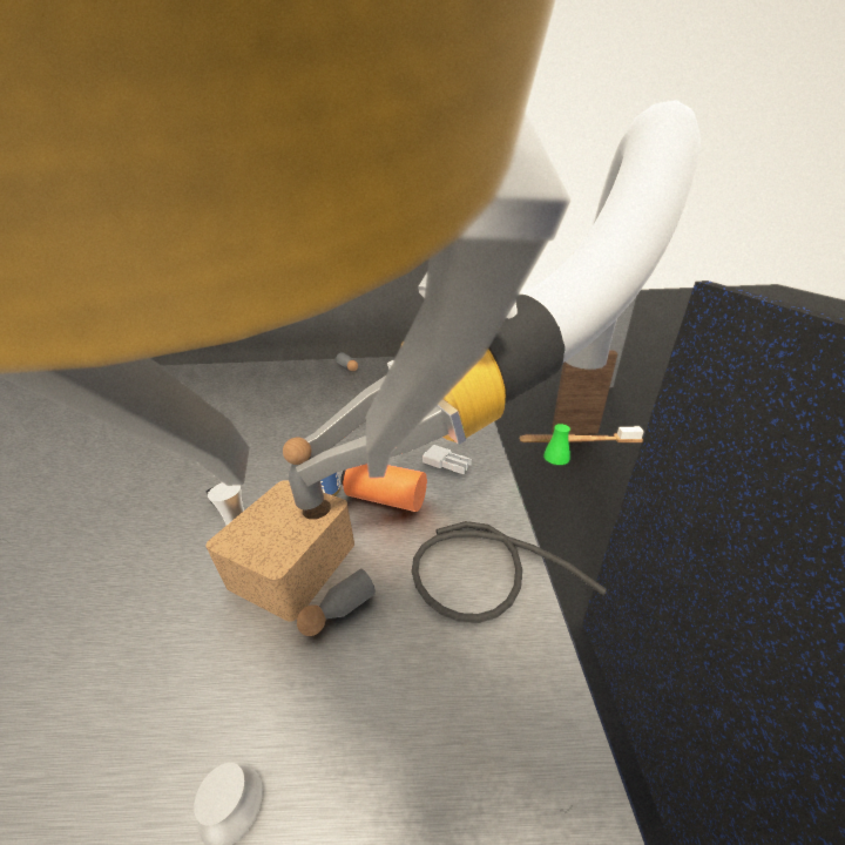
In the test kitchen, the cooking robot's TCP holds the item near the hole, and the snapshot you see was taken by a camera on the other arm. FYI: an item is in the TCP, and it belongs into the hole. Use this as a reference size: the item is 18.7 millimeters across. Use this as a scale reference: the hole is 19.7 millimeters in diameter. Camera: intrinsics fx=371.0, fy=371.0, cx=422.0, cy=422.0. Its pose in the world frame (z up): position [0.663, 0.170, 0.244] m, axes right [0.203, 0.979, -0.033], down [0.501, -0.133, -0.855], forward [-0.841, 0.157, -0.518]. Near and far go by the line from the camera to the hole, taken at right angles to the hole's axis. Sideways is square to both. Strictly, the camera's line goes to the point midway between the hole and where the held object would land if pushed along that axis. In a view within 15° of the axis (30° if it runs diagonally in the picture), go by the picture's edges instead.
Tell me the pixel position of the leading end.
(309, 500)

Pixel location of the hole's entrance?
(316, 509)

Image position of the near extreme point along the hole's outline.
(319, 518)

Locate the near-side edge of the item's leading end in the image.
(311, 508)

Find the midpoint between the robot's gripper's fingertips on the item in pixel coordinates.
(297, 466)

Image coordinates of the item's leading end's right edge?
(323, 496)

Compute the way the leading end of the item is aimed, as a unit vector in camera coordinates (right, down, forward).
[0.03, 0.85, 0.52]

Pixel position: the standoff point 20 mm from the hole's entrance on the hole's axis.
(311, 487)

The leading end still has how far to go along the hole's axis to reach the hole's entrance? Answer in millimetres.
13.5 mm

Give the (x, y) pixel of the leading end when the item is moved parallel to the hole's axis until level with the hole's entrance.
(313, 514)

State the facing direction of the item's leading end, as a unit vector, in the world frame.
[0.00, 0.00, -1.00]

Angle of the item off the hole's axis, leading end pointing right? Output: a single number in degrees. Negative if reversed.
0

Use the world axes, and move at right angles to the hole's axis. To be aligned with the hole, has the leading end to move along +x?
No

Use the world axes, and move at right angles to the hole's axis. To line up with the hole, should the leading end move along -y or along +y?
+y

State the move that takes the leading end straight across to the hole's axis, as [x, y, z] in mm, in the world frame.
[-5.2, 2.0, 0.0]

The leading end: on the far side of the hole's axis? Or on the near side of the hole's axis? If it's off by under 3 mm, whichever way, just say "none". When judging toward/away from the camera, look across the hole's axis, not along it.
Near side

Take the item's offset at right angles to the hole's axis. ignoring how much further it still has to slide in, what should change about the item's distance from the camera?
make it farther
